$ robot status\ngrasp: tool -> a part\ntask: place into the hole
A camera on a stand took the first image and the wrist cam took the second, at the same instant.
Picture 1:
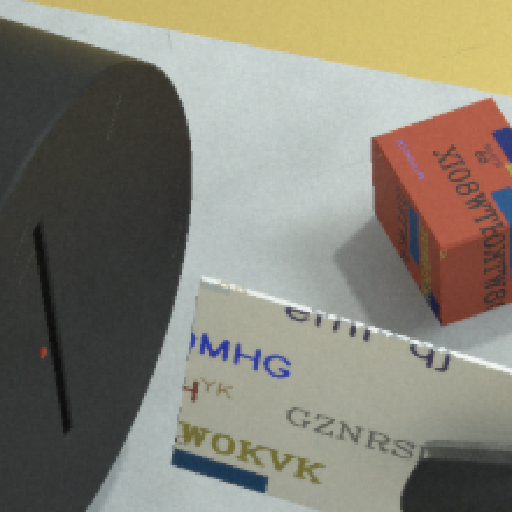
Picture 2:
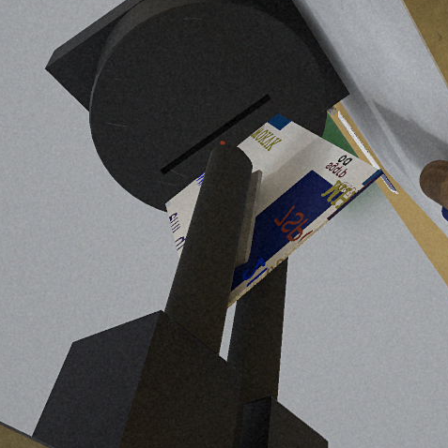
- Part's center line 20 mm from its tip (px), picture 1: (297, 407)
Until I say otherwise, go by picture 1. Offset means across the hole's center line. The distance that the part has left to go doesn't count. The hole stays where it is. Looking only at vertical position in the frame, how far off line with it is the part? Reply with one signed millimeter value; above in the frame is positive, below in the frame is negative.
+0.8 mm
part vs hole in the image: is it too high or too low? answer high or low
high
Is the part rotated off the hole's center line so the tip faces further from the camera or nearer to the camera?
Nearer
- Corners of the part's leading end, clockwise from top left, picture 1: (200, 280), (172, 456), (171, 460), (198, 284)
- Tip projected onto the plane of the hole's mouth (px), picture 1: (58, 330)
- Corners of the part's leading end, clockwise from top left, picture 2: (168, 201), (274, 115), (276, 117), (170, 202)
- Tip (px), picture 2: (223, 158)
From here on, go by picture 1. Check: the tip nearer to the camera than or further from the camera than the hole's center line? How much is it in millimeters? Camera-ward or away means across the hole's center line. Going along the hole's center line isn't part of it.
1.4 mm further
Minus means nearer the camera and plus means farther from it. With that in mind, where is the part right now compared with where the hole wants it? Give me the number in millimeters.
+1.4 mm
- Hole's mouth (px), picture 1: (54, 333)
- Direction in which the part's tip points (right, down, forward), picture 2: [-0.37, -0.21, 0.90]
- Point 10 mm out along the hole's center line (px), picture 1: (105, 351)
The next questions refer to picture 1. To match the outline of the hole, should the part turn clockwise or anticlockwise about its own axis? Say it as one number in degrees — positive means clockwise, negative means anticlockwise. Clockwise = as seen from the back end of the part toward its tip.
0
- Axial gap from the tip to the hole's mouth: 24.6 mm
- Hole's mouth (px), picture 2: (216, 135)
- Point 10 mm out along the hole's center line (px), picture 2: (219, 145)
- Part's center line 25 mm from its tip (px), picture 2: (237, 176)
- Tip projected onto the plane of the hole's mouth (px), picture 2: (215, 131)
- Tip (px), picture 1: (185, 373)
